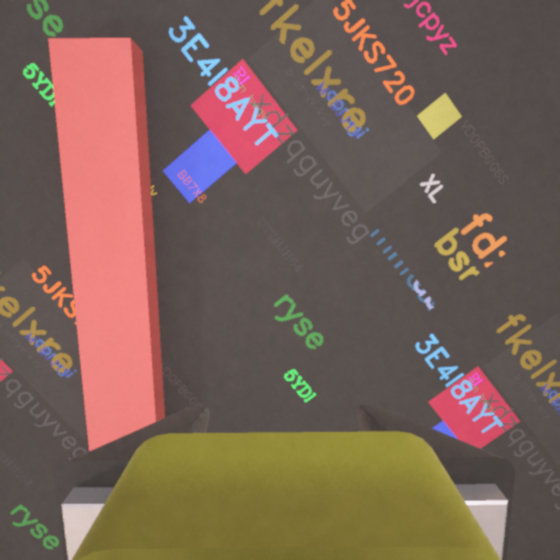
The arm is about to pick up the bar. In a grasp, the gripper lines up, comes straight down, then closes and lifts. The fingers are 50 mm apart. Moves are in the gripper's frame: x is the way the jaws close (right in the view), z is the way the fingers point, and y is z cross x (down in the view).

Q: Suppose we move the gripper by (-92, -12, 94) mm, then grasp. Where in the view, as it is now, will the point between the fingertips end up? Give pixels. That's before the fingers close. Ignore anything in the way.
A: (118, 309)

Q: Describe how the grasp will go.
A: It's held firmly, and lifts cleanly.

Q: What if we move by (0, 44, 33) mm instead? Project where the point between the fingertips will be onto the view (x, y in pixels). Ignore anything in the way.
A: (283, 469)

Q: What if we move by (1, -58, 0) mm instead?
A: (284, 241)
